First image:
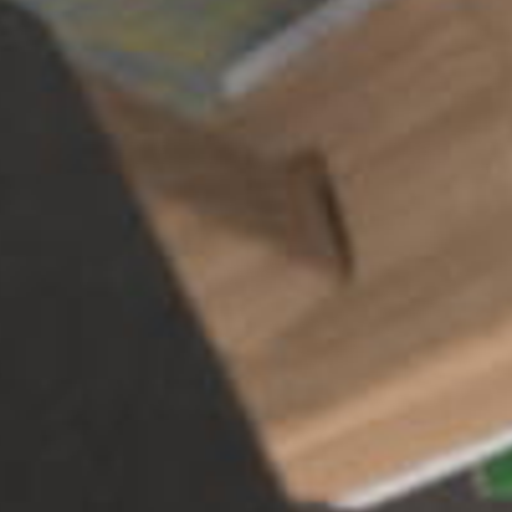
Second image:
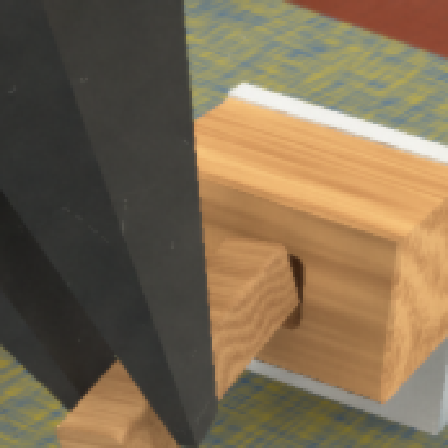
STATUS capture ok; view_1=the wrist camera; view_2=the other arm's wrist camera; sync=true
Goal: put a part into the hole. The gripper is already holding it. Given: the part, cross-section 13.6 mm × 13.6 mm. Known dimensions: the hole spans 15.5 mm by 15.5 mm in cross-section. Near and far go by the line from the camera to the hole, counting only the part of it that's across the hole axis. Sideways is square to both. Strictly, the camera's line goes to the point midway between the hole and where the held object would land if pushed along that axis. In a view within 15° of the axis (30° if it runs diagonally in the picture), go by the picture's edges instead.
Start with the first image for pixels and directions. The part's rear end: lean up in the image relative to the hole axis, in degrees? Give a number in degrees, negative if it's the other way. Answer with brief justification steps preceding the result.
Leading end at (280, 269)
10 mm back along its center line: (207, 237)
If it were straight, that would be at (210, 256)
The difference has a component of 18.9 px up in the image
At about 10.9 px/mm, that's 18.9 / 10.9 = 1.7 mm
Its rear end leans asin(1.7 / 10) = 10° that way, so its leading end points down in the image
Final answer: +10

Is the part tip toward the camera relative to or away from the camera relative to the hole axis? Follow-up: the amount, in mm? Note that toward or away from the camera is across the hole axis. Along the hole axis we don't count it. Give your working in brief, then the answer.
The first image: leading end at (280, 269), hole at (281, 240)
The second image: leading end at (262, 271), hole at (266, 284)
Let g be the gap along the axis, d the offset away from the first image's camera, and s the offset downward in the first image
s ≈ 2.7 mm
In the first image it looks -0.4 mm out along the axis: 0.66 g + 0.75 d - 0.01 s = -0.4
In the second image it looks -2.4 mm across the axis (down is positive): 0.99 d - 0.13 s = -2.4
Solving: g = 1.8 mm, d = -2.1 mm
Final answer: 2.1 mm toward

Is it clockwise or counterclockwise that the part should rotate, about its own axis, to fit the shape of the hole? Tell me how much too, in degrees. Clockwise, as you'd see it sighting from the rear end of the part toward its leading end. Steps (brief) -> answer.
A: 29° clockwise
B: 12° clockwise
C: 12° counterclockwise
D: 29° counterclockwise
Across its leading end, its midline runs from (231, 308) to (330, 227)
Matched to the hole, that would run from (229, 296) to (333, 239)
So it's rolled about 12° counterclockwise
Final answer: B

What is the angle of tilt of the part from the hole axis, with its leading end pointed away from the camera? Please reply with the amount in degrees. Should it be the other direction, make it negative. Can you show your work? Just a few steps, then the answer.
If it were straight, the part would be seen about 41° from end-on
It's seen about 47° from end-on
Its rear end leans 47 - 41 = 6° away from the camera, so its leading end points toward the camera
Final answer: -6

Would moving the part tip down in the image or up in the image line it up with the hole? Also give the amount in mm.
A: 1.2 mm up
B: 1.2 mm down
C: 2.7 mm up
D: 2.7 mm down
C

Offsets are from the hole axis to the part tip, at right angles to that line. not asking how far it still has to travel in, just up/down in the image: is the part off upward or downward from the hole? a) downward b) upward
a
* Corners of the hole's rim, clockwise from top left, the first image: (209, 204), (319, 136), (360, 281), (242, 343)
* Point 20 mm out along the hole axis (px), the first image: (136, 212)
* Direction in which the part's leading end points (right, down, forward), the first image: [0.80, 0.38, 0.47]
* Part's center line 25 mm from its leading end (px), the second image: (196, 348)
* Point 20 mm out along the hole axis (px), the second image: (216, 327)
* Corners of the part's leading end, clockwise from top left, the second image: (223, 235), (285, 244), (300, 306), (240, 297)
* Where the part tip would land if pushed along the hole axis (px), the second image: (266, 268)
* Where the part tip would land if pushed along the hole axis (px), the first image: (291, 270)

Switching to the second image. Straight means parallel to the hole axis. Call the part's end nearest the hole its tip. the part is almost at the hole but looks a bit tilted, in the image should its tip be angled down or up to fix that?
its tip should be angled down.

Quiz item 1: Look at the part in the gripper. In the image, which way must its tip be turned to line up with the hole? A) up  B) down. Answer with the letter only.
B
